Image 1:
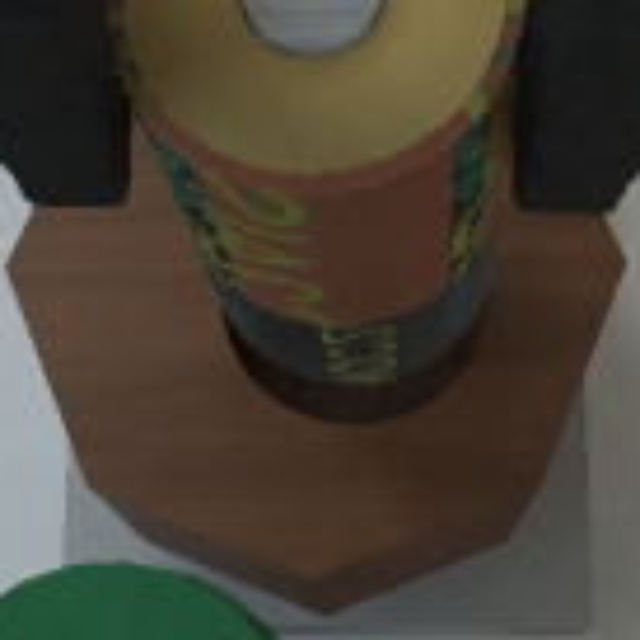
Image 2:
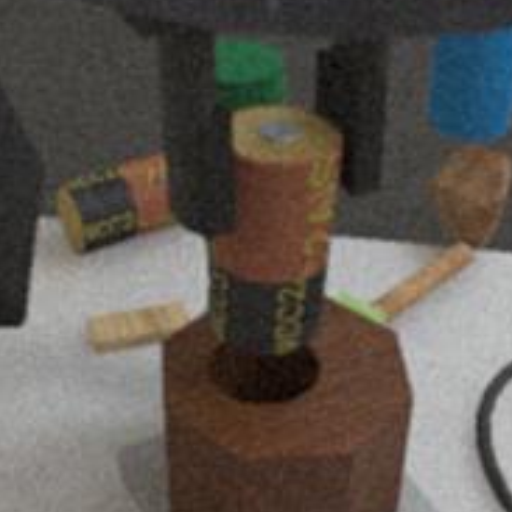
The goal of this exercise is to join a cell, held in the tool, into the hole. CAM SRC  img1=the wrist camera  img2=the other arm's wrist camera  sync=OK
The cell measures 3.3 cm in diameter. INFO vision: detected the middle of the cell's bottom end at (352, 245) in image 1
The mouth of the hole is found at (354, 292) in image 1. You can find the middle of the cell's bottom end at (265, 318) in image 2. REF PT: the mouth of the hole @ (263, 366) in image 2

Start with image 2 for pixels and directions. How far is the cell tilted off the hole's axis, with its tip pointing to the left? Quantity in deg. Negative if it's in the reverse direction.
+1.9
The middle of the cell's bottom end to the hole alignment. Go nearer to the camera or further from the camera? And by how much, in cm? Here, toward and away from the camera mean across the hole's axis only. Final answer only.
0.0 cm
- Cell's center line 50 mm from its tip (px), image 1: (323, 54)
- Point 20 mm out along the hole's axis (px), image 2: (265, 314)
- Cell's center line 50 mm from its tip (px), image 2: (275, 169)
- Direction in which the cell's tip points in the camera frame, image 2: [-0.11, 0.71, 0.69]
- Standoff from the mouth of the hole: 1.9 cm
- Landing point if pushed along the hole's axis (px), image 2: (263, 366)
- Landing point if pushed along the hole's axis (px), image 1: (354, 292)
